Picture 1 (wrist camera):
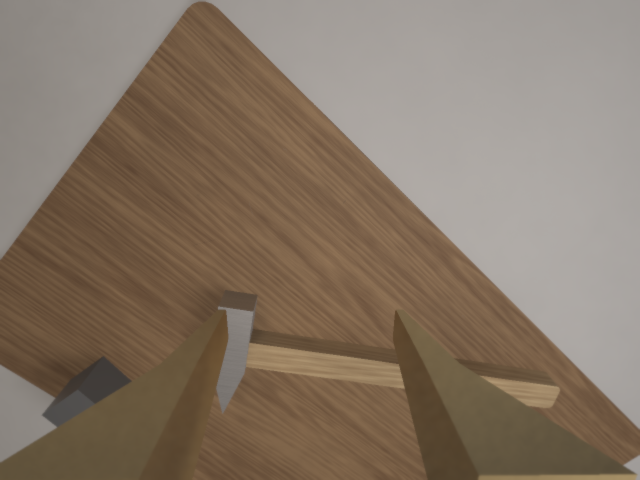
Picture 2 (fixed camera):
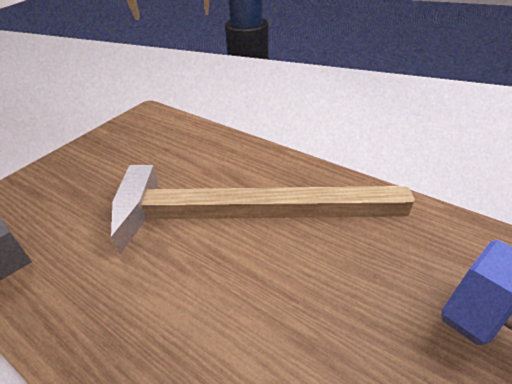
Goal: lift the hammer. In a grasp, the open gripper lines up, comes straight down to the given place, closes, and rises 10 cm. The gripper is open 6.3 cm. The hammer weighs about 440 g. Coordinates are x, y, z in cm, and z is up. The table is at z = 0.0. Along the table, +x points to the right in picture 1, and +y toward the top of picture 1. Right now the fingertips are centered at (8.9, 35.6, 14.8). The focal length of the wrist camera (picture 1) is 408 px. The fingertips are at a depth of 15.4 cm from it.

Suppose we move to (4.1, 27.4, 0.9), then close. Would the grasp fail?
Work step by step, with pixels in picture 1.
Open fingertips: (207, 316) and (289, 316)
Their height above the table: 0.9 cm
Way in: clear.
The fingers overlap it by 1.6 cm from their tips.
Width at the pads: 2.8 cm
Once gripped, the pads press on it head-on.
Weight: about 440 g
Center of mass: (259, 348), 3.1 cm horizontally from the middle of where it's gripped
The pads can hold that.
Answer: No
